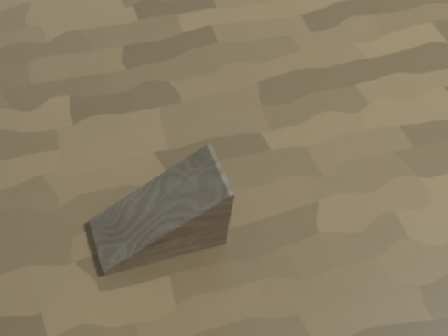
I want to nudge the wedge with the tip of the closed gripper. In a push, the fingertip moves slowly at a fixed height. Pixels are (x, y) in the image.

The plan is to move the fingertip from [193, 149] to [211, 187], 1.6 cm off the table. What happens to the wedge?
It slides, and turns clockwise by about 25° (seen from above).
